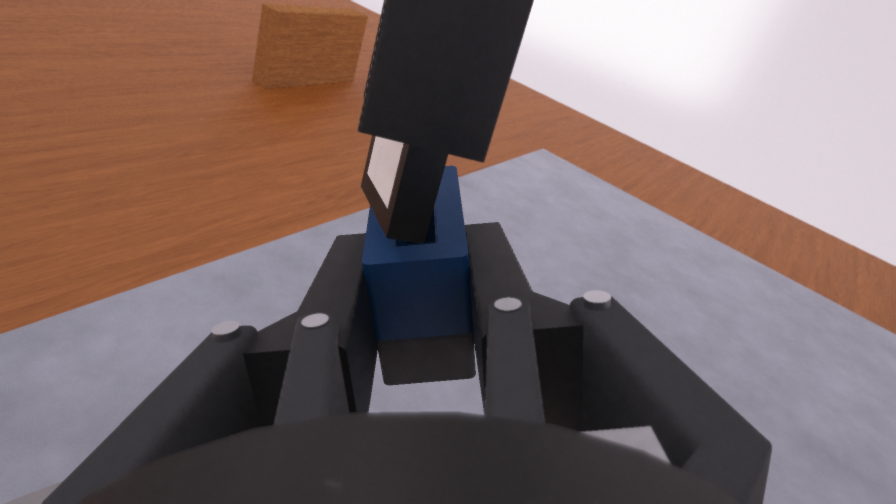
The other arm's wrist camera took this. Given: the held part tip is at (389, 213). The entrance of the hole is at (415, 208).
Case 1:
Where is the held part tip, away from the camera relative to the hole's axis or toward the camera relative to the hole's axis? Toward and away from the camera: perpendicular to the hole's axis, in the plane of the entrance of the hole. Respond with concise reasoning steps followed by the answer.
Tip at (389, 213), hole at (415, 208)
Gap along the axis ≈ 3.8 mm
Pushed straight in, it lands at (391, 228)
Its miss has a component of 16.8 px toward the camera
Scale that way ≈ 2.06 px/mm
Offset = 16.8 / 2.06 = 8.2 mm
Answer: toward
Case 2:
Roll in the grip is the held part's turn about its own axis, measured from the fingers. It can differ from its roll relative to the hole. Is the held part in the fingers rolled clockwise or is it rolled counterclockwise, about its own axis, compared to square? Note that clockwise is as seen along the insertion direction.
counterclockwise
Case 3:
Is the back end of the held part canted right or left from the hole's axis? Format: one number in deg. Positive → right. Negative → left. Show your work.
Tip at (389, 213)
10 mm back along its center line: (399, 171)
If it were straight, that would be at (383, 172)
The difference has a component of 16.2 px right
At about 4.63 px/mm, that's 16.2 / 4.63 = 3.5 mm
Its back end leans asin(3.5 / 10) = 20° that way, so its tip points left
Answer: 20
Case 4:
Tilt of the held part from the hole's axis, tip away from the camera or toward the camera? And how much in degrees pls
toward, 9 degrees
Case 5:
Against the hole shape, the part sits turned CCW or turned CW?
CCW
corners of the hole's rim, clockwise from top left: (398, 180), (432, 177), (435, 242), (394, 245)
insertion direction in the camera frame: [0.07, 0.84, 0.53]
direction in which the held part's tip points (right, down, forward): [-0.26, 0.90, 0.34]
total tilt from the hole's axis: 22 degrees
